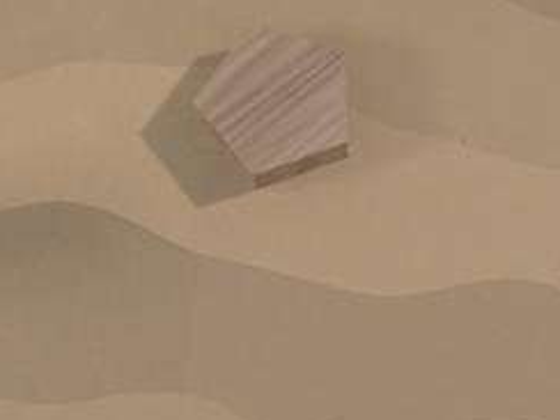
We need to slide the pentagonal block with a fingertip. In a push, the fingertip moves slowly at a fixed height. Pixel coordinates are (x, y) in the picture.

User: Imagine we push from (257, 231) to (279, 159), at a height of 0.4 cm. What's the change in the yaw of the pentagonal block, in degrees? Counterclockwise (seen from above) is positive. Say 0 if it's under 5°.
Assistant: 0
